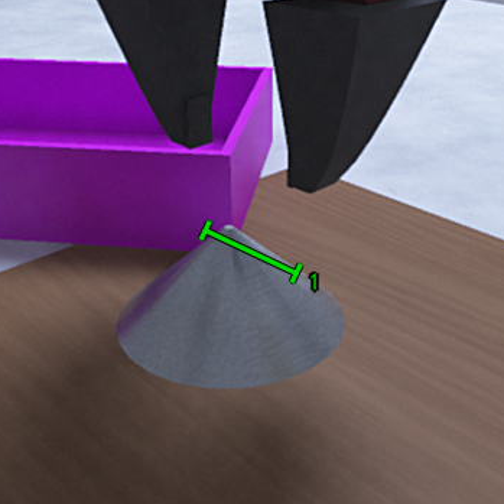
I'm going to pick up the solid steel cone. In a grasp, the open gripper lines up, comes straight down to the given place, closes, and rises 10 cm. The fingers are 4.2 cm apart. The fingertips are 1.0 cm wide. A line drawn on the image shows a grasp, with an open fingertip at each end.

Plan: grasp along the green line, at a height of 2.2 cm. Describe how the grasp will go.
It slips out of the fingers as they lift.
